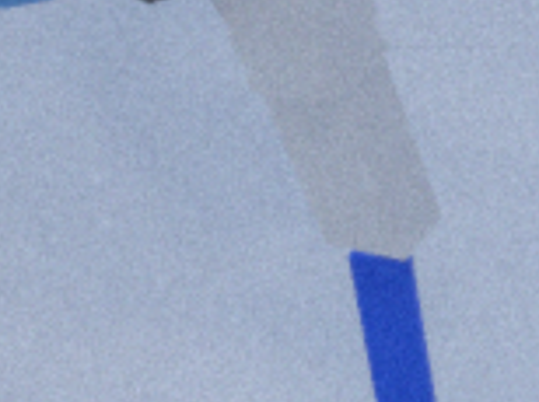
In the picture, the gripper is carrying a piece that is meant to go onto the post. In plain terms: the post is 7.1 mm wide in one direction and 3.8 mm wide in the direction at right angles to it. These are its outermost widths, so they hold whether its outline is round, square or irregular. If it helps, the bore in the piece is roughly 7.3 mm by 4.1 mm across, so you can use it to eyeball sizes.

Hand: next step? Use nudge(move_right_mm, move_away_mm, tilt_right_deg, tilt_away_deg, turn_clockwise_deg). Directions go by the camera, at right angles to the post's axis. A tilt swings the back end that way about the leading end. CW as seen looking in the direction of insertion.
nudge(-1.0, 11.5, 9, 7, -26)

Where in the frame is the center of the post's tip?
[379, 249]

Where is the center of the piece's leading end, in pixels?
[385, 231]

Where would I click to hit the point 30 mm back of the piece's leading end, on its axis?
[300, 17]

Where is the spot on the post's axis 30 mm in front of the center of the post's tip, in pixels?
[340, 31]

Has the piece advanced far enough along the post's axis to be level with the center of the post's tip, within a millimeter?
no

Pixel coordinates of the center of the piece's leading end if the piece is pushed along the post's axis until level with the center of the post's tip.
[396, 295]
